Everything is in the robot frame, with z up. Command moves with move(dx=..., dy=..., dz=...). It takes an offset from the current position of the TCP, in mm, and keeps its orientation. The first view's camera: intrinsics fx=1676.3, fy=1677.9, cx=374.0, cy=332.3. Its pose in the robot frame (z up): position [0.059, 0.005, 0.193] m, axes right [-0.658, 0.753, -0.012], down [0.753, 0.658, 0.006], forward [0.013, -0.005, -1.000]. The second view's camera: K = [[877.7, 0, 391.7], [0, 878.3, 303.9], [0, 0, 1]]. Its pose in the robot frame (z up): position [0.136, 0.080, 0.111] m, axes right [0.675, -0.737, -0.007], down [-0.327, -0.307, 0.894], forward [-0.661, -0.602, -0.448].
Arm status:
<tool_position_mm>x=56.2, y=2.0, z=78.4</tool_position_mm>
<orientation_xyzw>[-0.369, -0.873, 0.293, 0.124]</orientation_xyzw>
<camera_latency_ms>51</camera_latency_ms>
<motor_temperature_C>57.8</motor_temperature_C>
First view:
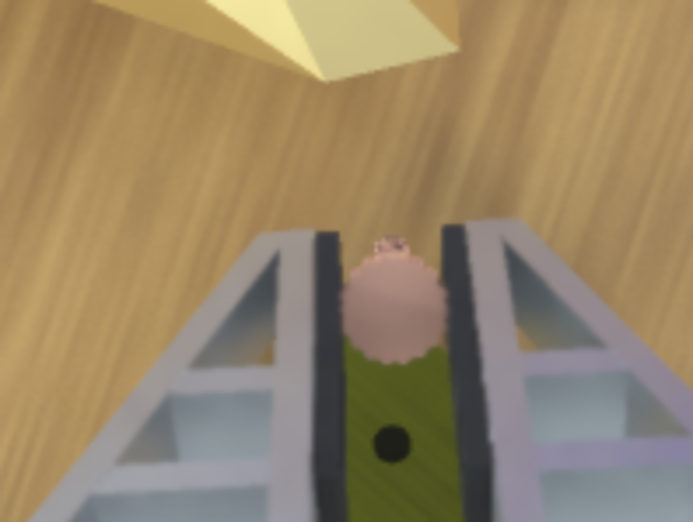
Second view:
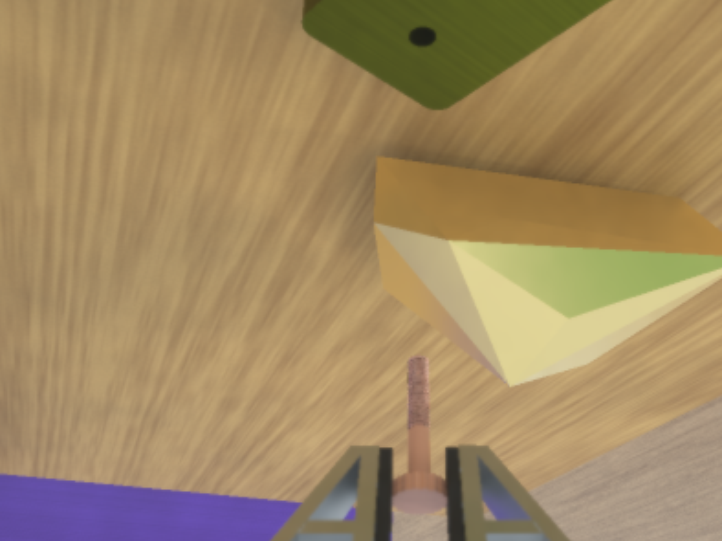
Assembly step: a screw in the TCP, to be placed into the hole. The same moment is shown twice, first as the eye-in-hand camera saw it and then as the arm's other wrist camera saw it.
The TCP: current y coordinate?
2.0

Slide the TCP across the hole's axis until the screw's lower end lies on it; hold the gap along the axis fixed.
move(dx=13.4, dy=11.8, dz=0.0)

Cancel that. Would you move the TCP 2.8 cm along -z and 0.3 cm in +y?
move(dx=0.0, dy=3.0, dz=-28.0)
